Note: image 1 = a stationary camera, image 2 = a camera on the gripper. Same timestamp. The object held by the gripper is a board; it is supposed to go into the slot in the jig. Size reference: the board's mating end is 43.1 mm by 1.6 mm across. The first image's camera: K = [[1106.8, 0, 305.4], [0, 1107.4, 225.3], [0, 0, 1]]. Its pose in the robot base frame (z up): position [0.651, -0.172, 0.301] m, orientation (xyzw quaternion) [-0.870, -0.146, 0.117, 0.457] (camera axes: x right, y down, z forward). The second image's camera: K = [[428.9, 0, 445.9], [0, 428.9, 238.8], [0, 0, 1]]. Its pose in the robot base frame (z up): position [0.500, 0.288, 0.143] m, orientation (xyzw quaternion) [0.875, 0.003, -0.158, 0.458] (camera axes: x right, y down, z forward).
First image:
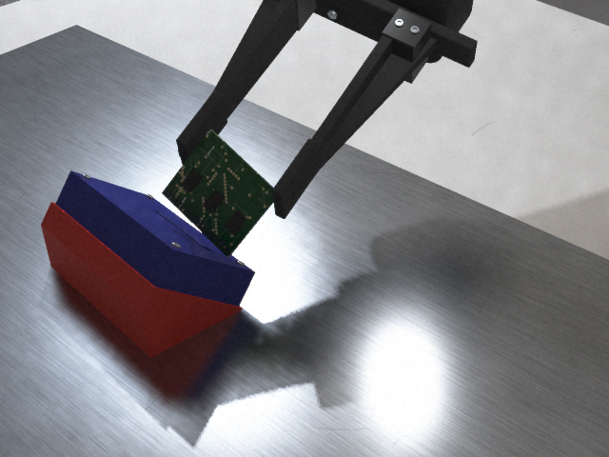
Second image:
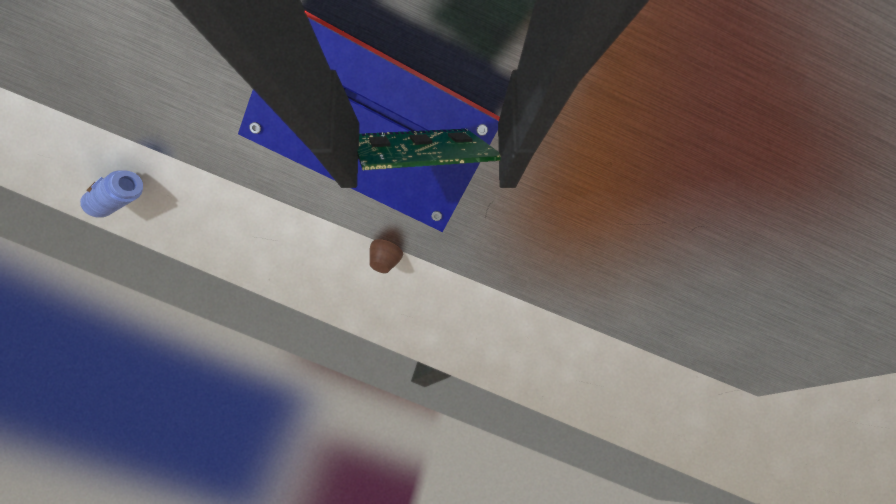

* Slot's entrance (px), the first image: [182, 230]
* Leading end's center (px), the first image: [195, 225]
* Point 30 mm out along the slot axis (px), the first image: [211, 171]
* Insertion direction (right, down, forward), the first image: [-0.44, 0.89, 0.13]
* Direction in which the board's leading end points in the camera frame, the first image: [-0.61, 0.74, 0.30]
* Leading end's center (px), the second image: [410, 133]
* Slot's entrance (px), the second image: [395, 118]
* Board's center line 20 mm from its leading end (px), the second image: [422, 147]
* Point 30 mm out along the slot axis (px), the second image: [386, 127]
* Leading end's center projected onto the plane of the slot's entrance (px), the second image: [411, 131]
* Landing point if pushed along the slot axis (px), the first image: [189, 236]
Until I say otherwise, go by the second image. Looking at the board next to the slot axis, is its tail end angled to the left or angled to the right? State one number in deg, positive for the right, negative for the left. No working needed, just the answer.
+15
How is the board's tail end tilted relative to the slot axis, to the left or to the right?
Right
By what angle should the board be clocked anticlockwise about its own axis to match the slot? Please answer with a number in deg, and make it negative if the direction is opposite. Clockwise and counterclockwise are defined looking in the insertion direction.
-27
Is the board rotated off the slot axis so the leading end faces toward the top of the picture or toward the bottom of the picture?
Up
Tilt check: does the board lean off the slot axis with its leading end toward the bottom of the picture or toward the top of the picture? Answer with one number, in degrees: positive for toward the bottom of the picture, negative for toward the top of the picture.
-6
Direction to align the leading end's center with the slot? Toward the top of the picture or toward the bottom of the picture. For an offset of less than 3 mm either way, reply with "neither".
Up
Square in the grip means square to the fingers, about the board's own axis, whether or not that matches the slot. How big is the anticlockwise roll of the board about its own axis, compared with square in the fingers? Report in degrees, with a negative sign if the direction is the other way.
-1
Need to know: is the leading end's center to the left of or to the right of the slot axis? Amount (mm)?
6 mm right
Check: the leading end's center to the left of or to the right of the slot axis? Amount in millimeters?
6 mm right
